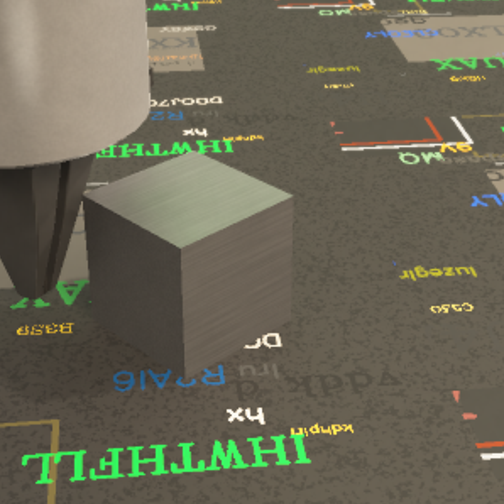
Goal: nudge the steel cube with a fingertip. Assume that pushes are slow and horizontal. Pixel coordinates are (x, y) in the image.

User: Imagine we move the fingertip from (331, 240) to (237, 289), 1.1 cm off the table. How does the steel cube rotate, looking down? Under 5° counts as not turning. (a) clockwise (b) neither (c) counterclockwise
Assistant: a
